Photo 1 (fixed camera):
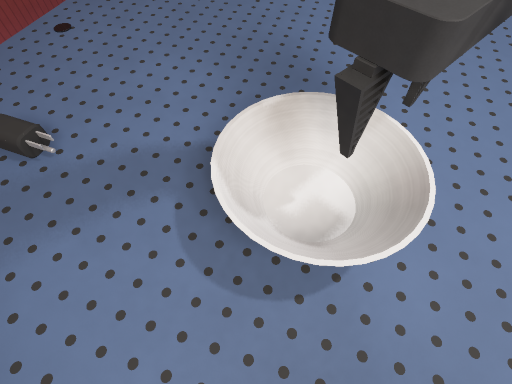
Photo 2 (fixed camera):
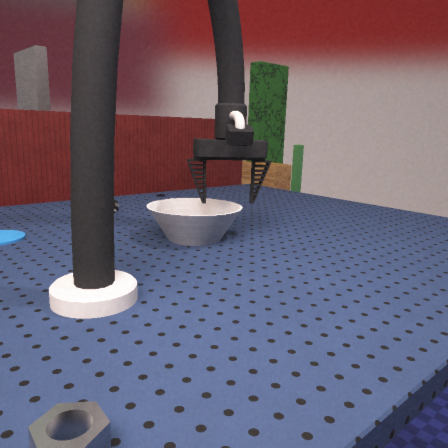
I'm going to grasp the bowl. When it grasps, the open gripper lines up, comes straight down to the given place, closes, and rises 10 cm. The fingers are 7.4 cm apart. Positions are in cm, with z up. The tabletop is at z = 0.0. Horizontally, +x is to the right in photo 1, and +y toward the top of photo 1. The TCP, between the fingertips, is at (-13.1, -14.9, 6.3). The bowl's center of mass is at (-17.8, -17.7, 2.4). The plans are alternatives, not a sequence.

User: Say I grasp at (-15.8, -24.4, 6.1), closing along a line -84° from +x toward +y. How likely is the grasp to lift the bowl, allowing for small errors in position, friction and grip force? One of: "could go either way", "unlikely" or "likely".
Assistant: unlikely

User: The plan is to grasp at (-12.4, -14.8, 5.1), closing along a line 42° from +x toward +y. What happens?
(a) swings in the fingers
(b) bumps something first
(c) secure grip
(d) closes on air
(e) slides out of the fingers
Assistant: a
